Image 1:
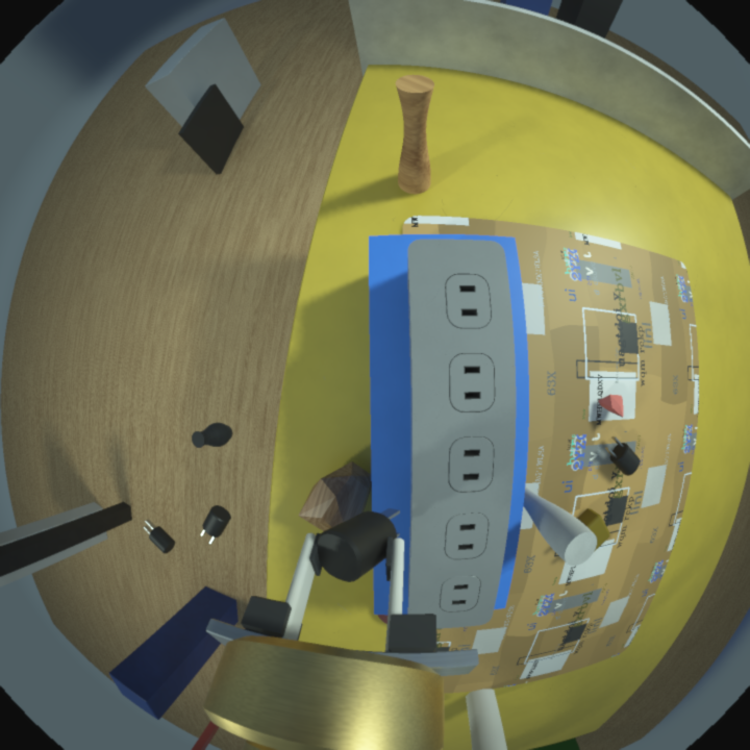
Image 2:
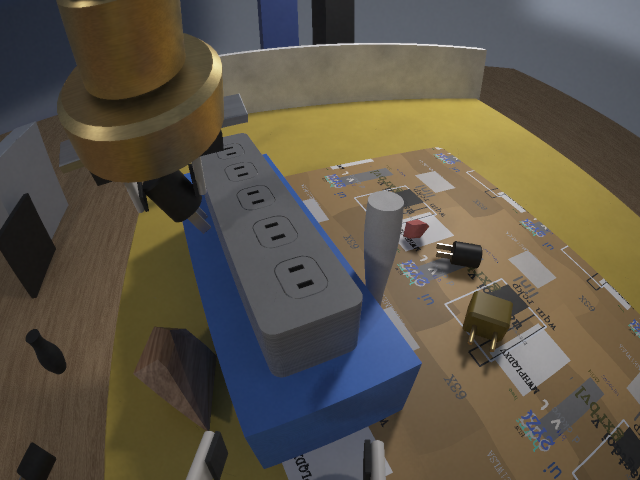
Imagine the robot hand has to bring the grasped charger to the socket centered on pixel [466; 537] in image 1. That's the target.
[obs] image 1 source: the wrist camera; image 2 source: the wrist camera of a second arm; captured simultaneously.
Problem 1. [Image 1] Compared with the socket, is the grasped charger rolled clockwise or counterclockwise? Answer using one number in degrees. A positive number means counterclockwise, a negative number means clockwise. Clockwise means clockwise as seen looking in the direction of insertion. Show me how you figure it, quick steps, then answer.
Across its tip, its midline runs from [394, 534] to [394, 508]
Matched to the socket, that would run from [394, 534] to [394, 508]
So it's rolled about 0°
Answer: 0

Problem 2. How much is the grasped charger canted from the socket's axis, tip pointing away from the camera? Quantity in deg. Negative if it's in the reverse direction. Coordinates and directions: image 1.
8

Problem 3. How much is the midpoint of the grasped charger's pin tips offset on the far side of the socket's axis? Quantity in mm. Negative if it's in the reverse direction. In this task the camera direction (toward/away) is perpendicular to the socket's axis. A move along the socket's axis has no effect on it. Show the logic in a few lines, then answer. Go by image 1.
Image 1: tip at [394, 521], socket at [466, 537]
Image 2: tip at [205, 224], socket at [274, 231]
Let g be the gap along the axis, d the offset away from image 1's camera, and s the offset to the right in image 1
s ≈ -35.5 mm
In image 1 it looks -20.3 mm out along the axis: 0.52 g + 0.84 d + 0.17 s = -20.3
In image 2 it looks 8.8 mm out along the axis: 0.79 g - 0.56 d + 0.26 s = 8.8
Solving: g = 7.5 mm, d = -21.6 mm
Answer: -21.6
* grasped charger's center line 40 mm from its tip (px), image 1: [345, 552]
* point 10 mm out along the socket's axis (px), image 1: [470, 546]
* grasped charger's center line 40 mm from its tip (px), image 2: [161, 181]
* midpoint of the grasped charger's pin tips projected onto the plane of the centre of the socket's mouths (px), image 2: [208, 234]
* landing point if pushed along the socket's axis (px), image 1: [395, 515]
